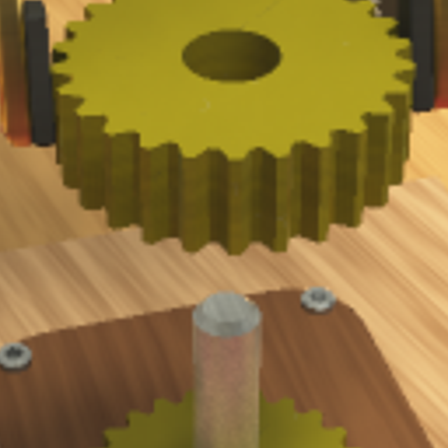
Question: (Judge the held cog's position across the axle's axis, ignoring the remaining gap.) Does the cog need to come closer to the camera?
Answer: No.
